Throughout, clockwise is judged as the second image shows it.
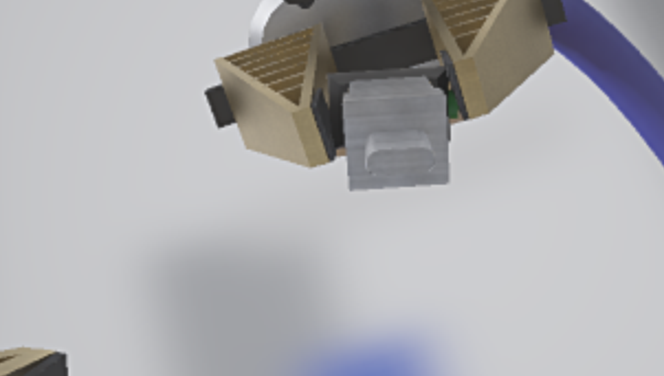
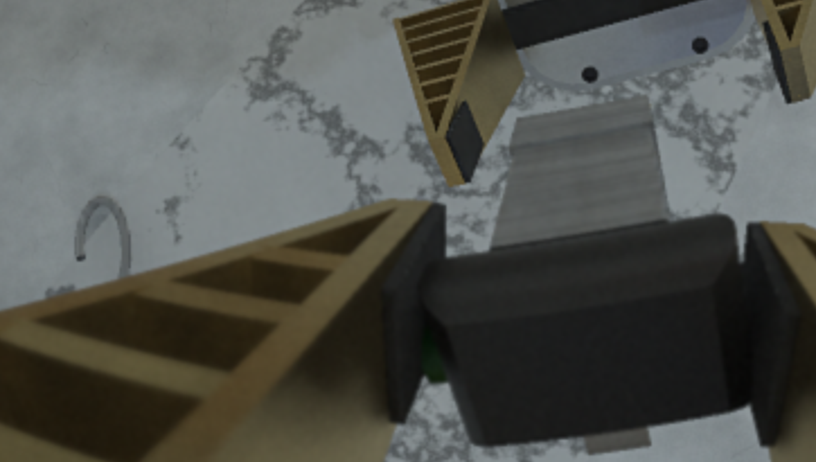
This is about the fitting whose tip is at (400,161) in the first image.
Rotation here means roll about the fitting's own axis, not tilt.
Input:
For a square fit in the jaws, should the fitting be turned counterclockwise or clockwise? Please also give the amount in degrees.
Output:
14° clockwise
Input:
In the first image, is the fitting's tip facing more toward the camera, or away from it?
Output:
toward
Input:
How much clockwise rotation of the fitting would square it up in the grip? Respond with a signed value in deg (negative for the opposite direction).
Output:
14
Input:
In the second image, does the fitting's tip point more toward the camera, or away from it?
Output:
away
